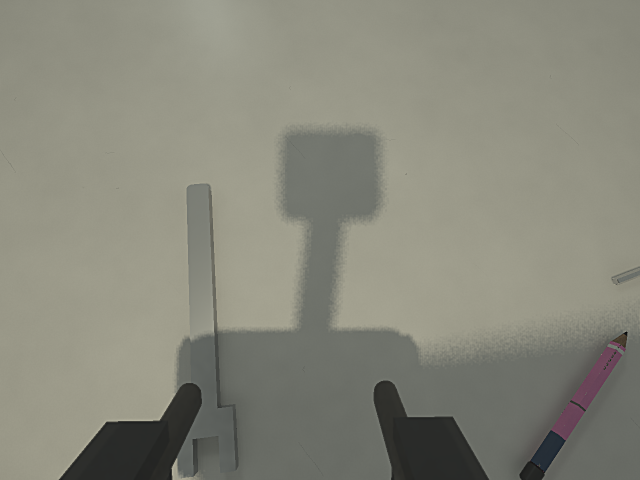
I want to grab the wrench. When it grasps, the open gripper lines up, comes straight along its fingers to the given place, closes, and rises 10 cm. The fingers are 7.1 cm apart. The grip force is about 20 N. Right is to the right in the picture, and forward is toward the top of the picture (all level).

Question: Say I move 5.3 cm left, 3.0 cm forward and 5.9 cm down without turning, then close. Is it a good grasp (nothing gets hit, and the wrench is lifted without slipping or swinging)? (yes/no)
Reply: yes

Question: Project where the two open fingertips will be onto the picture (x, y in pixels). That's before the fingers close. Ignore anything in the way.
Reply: [143, 326] and [265, 325]
